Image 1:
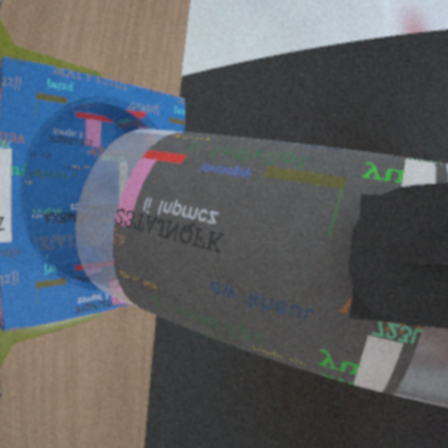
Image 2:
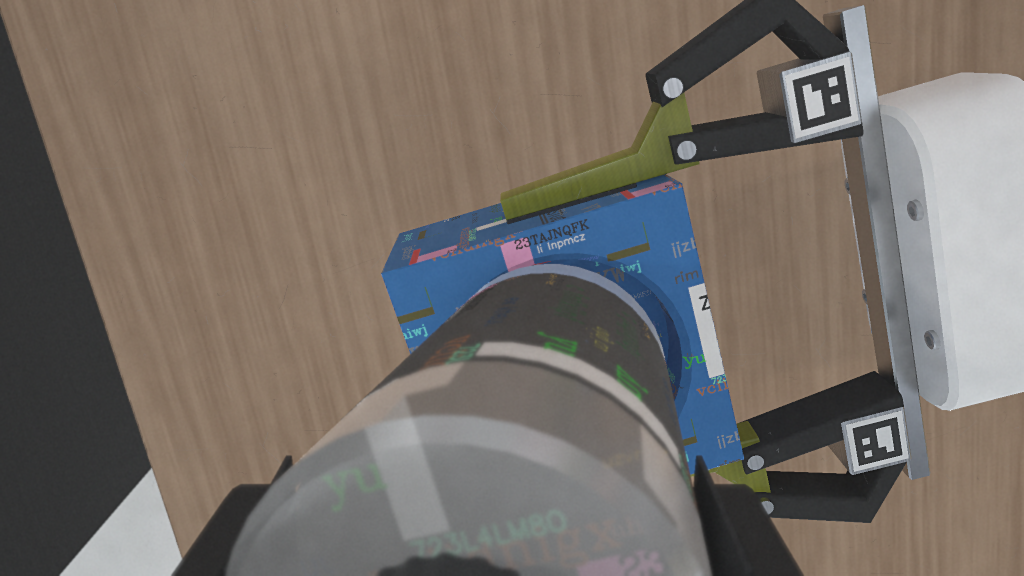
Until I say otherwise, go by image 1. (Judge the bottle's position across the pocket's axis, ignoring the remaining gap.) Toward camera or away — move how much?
3.3 mm toward the camera.
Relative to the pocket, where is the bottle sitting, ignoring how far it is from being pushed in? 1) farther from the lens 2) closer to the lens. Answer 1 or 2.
1
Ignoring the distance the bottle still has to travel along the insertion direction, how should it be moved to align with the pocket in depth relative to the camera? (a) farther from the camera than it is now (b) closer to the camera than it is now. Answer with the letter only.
b
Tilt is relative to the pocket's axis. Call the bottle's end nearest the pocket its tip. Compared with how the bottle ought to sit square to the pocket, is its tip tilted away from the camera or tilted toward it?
Toward it
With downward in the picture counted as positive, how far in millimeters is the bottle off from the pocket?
+6.2 mm
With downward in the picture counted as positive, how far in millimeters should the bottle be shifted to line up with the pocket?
-6.2 mm
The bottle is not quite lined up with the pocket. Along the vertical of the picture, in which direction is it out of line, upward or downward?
Downward
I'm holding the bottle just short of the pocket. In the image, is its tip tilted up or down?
Up
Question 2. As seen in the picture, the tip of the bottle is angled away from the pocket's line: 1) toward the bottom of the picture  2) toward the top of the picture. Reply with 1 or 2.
2
